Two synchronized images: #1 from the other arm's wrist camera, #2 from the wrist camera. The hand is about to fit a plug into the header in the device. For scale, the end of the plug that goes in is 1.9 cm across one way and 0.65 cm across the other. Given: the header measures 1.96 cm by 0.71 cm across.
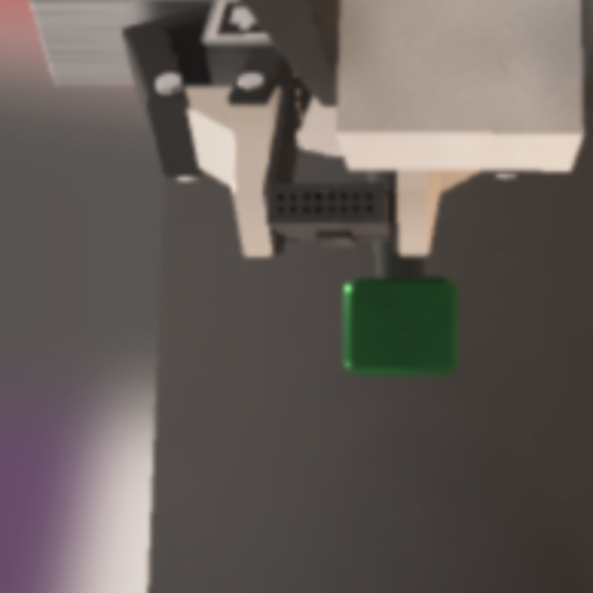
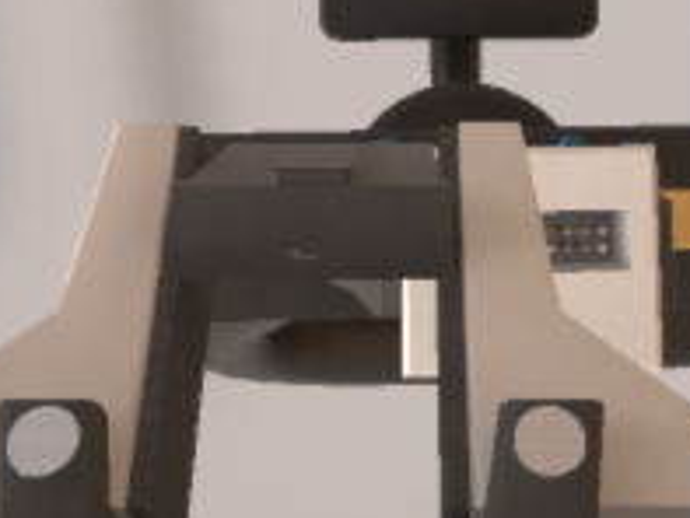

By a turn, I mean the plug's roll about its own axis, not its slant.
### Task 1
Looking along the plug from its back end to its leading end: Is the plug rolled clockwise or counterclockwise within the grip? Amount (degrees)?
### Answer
0.0°
